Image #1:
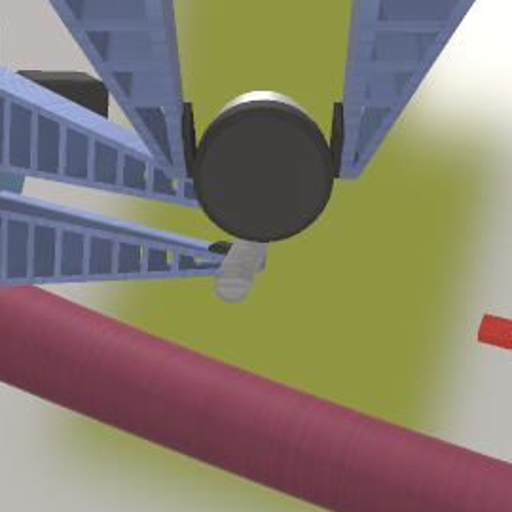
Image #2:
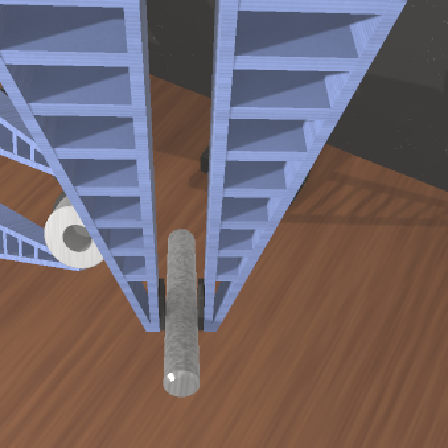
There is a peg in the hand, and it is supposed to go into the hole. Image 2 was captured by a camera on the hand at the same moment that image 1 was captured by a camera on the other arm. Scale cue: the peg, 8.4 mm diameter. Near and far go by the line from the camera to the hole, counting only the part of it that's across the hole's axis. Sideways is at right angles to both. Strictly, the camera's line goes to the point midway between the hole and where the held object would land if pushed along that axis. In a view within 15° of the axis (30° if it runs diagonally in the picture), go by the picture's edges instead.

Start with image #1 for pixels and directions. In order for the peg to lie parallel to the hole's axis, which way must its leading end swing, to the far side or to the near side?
Far side
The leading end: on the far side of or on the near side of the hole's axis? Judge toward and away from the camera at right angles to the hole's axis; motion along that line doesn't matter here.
Far side
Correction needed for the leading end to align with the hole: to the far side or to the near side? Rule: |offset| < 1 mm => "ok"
Near side
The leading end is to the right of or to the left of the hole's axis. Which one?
Left
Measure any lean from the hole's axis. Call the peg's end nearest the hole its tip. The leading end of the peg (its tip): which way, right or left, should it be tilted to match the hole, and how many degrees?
Right, 8°
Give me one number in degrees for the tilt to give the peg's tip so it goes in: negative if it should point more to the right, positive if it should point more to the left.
-8°
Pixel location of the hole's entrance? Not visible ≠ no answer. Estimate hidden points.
(263, 144)
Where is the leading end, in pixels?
(230, 286)
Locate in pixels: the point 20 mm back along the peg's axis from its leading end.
(244, 259)
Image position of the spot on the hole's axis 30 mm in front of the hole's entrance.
(263, 112)
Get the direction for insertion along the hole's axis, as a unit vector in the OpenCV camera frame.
[0.02, 0.30, -0.95]
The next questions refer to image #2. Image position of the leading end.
(181, 239)
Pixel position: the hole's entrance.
(77, 238)
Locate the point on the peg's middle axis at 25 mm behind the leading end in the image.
(181, 283)
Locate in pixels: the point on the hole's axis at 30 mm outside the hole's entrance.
(54, 278)
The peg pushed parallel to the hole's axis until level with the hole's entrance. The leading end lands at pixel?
(182, 230)
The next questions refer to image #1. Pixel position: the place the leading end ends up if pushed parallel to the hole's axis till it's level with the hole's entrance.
(229, 300)
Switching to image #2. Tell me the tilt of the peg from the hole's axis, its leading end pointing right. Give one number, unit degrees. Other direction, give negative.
-6
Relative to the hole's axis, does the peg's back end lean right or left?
Right
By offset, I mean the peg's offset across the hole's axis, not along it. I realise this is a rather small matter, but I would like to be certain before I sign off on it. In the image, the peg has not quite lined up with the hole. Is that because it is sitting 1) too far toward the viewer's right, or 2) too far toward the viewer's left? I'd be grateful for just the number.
1
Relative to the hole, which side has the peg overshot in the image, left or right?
Right
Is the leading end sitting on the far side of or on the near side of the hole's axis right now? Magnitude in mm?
Near side, 16.4 mm
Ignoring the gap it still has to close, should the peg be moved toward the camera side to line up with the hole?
No
